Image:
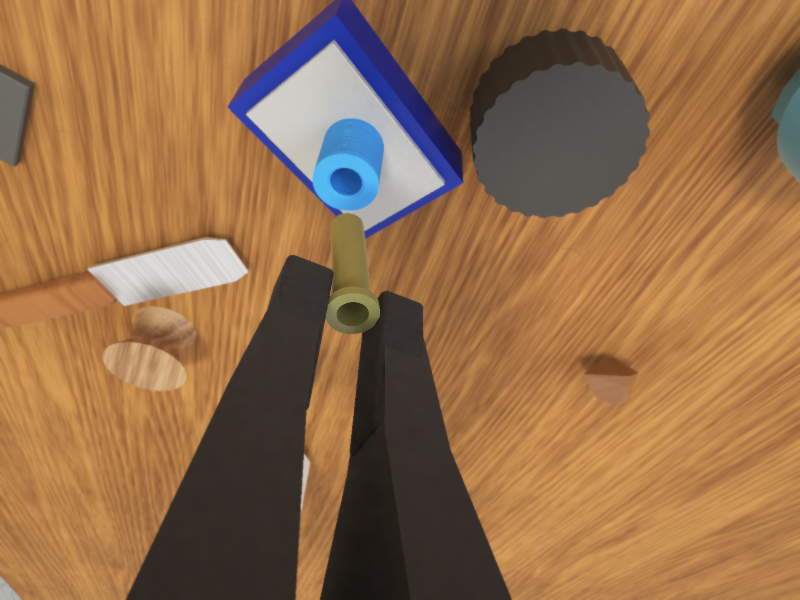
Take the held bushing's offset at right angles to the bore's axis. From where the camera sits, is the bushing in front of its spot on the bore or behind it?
in front
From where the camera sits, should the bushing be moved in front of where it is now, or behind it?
behind
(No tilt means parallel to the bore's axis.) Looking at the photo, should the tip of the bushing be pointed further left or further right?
It should be pointed further right.
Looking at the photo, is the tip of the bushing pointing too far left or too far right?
It's pointing too far left.
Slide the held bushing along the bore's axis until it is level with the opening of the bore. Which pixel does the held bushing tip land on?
(359, 163)
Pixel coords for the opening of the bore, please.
(345, 183)
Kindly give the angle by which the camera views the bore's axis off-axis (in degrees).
34.7 degrees
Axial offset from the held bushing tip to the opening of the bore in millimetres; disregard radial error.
28.0 mm
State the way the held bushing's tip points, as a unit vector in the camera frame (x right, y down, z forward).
[-0.11, -0.65, 0.75]
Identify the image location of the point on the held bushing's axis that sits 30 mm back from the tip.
(352, 311)
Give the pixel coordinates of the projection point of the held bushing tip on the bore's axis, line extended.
(331, 247)
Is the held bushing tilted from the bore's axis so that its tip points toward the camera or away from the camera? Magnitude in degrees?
Away, 7.4 degrees
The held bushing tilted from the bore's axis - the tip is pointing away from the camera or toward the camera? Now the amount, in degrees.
Away, 7.4 degrees
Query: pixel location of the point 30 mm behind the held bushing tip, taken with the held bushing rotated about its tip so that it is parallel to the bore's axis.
(328, 322)
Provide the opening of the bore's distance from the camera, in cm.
15.3 cm
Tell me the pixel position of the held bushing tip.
(347, 227)
